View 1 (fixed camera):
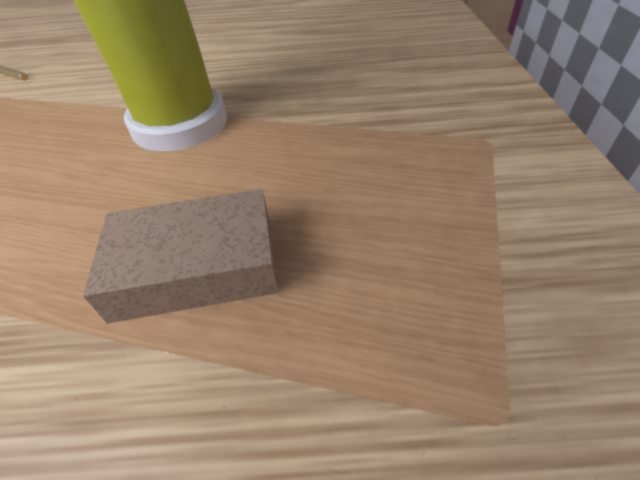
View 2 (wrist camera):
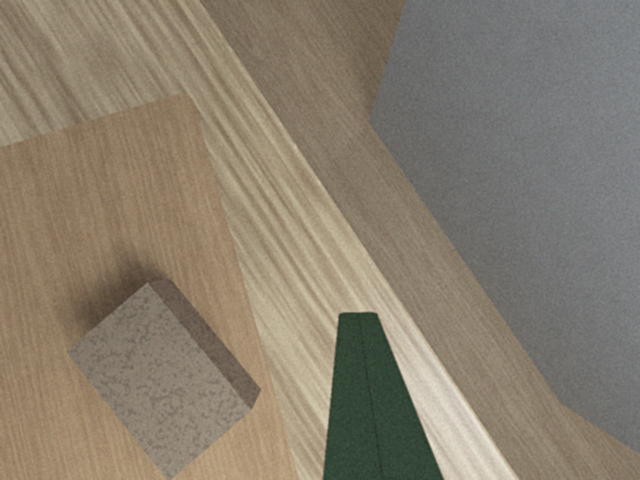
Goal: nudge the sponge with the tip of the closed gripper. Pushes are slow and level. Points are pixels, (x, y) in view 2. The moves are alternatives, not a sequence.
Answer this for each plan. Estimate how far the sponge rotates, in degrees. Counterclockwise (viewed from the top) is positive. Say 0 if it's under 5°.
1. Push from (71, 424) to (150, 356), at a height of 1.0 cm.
-19
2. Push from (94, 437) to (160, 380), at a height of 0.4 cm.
0
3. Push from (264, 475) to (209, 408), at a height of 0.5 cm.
0
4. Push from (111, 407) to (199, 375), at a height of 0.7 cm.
34
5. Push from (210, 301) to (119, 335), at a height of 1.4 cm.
44
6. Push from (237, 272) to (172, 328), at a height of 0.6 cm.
22
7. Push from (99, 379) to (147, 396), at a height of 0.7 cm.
10
